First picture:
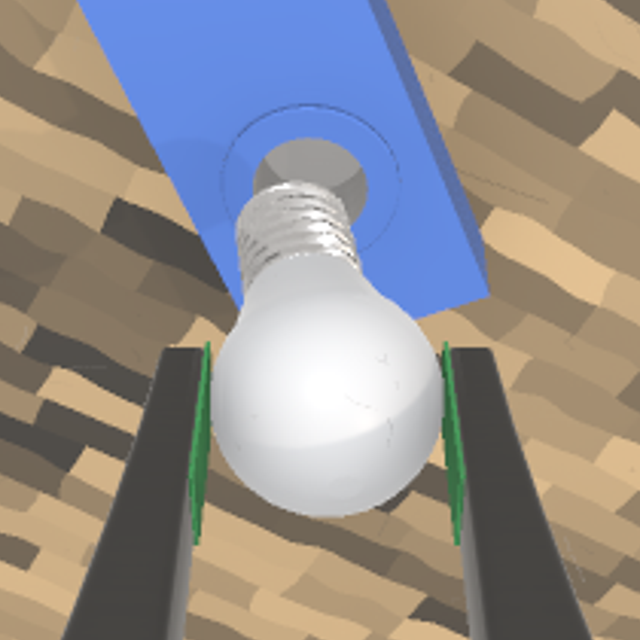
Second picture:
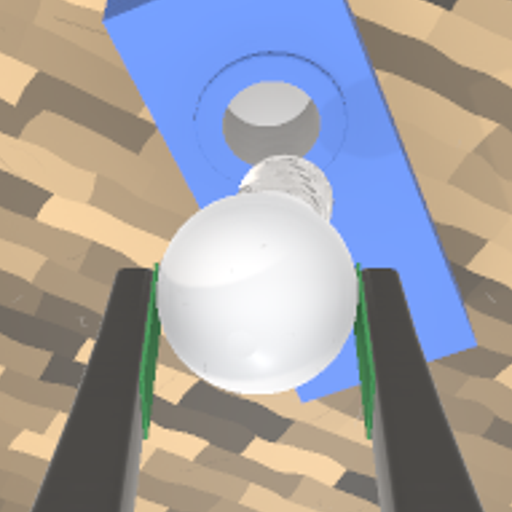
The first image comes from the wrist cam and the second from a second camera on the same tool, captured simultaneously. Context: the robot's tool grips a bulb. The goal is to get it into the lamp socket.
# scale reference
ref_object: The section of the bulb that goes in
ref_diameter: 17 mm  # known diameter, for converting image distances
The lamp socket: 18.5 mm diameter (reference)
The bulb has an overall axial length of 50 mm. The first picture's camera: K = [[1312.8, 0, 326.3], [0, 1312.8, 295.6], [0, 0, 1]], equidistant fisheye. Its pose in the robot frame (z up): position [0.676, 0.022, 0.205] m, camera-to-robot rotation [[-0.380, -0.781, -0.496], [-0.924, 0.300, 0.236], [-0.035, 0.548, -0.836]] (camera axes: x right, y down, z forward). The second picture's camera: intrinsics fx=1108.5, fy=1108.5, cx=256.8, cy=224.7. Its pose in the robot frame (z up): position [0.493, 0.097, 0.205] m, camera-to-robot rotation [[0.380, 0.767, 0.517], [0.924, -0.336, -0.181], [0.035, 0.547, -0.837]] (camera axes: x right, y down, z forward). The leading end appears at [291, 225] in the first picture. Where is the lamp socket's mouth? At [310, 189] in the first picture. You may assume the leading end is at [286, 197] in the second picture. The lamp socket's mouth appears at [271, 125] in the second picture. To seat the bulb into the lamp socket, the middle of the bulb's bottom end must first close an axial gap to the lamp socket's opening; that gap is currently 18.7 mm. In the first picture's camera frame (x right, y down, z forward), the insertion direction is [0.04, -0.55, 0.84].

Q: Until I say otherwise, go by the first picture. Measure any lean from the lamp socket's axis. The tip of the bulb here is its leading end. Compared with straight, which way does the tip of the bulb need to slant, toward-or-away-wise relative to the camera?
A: Away from the camera
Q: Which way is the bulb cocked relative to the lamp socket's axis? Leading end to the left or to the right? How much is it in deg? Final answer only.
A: 11° left
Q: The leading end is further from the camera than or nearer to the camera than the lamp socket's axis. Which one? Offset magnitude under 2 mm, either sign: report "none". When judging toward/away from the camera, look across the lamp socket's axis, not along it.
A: Nearer
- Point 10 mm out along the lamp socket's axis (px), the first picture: [307, 220]
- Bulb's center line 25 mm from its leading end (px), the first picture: [314, 341]
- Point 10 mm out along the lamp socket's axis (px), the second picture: [273, 151]
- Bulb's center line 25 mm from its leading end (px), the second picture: [267, 260]
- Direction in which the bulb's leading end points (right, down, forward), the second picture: [0.15, -0.42, 0.90]
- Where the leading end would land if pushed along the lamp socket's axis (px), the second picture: [281, 145]
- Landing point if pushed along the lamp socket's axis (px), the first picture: [298, 165]
